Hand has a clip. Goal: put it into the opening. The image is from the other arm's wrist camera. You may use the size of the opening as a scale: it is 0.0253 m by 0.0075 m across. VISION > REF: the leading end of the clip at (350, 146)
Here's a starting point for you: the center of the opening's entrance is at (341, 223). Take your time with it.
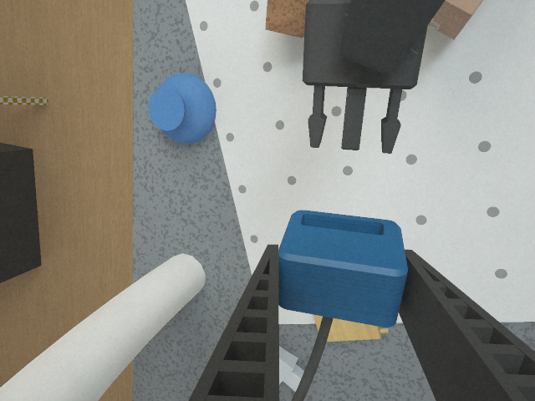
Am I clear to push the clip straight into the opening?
Yes. It's lined up and straight, so push it straight in.
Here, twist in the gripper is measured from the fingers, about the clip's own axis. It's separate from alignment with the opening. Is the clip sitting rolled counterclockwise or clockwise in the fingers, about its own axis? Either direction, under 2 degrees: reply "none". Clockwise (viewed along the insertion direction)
none
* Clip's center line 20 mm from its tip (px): (358, 72)
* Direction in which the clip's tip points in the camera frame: [0.00, 0.89, 0.45]
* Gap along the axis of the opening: 25.3 mm
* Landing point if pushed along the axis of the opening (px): (341, 223)
